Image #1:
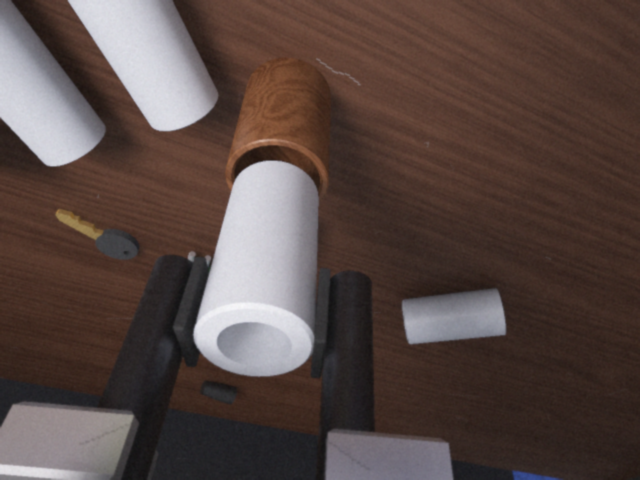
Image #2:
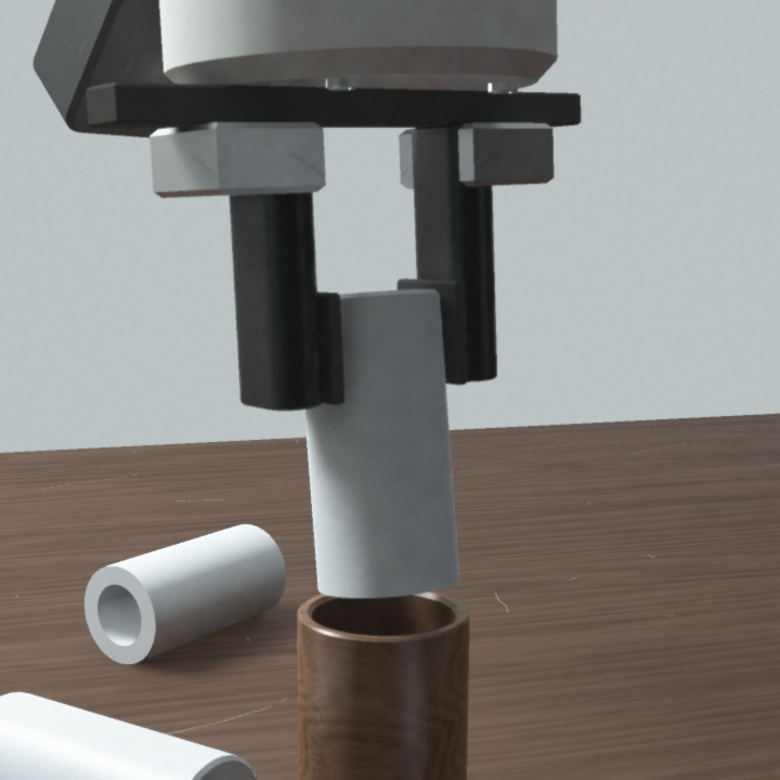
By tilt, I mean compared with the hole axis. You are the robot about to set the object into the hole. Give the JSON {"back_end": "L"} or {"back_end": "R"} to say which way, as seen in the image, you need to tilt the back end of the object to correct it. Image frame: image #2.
{"back_end": "R"}
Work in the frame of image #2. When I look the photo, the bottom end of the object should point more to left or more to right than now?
left
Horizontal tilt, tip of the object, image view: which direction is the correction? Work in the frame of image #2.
Left
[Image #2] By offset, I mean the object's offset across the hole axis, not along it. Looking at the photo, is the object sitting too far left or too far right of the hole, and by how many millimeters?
Too far right, 1 mm
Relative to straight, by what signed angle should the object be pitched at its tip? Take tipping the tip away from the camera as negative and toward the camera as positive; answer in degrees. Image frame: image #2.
-7°
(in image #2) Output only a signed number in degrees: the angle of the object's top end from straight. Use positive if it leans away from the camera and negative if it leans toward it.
7
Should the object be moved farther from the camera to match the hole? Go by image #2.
Yes
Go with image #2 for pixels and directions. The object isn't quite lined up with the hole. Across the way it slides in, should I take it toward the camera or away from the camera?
away
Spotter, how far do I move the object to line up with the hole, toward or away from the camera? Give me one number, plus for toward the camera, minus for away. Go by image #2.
-1 mm
